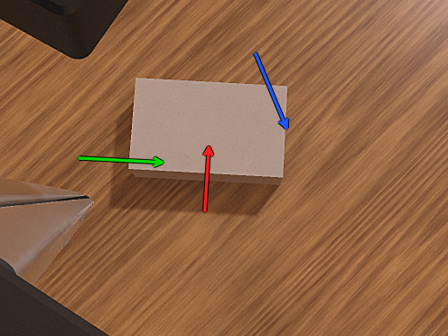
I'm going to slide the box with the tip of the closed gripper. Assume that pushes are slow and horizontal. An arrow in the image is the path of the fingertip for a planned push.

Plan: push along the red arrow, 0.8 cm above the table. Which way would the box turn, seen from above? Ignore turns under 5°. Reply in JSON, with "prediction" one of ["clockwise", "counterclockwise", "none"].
{"prediction": "none"}
